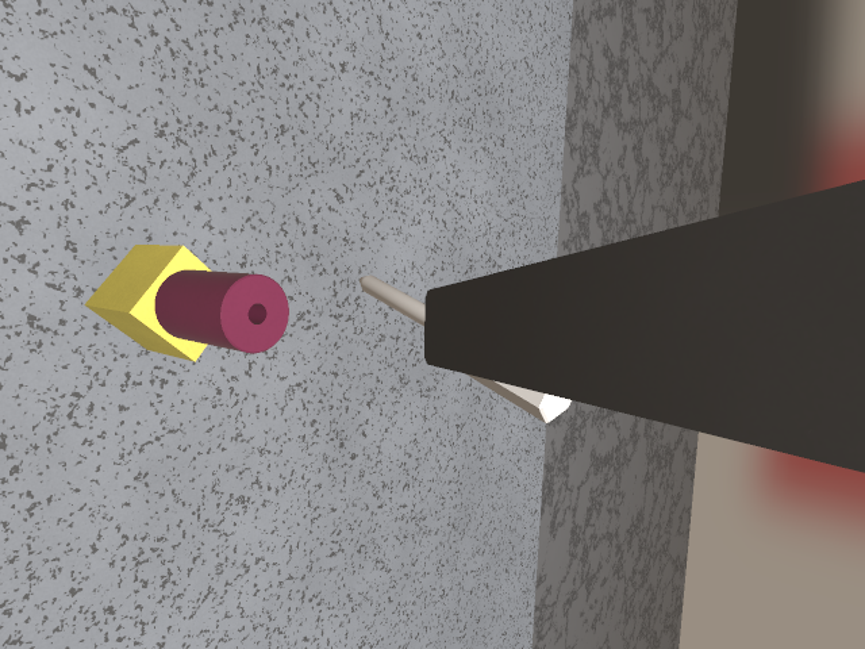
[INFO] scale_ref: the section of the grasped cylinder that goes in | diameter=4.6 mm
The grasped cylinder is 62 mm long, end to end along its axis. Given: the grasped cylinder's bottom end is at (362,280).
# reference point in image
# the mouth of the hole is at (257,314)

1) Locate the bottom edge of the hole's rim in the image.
(256,324)
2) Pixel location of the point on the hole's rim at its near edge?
(248,313)
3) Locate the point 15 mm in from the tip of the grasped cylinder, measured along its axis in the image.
(400,301)
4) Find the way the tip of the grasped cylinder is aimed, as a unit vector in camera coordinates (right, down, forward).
[-0.70, -0.40, 0.60]
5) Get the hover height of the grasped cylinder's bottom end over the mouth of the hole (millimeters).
11.8
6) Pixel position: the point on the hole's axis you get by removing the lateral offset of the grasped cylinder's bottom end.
(288,318)
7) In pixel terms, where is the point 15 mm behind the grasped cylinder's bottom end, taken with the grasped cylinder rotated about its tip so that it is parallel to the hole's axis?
(406,282)
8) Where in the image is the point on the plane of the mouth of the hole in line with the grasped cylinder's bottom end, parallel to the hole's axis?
(330,278)
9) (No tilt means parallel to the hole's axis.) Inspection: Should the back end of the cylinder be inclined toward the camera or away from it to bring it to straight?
The back end should be inclined 2° away from the camera.
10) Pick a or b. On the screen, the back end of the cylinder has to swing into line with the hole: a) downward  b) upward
b
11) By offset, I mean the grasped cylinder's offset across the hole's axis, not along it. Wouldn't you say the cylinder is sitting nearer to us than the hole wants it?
No
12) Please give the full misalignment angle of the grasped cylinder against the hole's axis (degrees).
18
